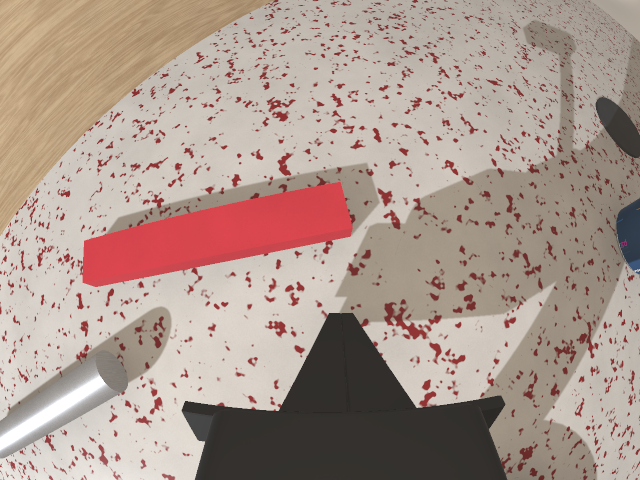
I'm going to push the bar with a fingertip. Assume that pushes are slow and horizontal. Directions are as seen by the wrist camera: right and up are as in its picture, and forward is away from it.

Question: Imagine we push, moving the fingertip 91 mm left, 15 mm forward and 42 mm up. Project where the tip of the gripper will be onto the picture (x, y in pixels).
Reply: (193, 244)

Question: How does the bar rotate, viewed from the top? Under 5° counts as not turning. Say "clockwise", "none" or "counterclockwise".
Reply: none

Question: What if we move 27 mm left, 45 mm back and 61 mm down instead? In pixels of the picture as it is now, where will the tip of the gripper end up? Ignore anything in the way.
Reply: (289, 458)

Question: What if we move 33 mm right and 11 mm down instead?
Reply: (397, 337)

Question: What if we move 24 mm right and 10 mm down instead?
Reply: (381, 337)
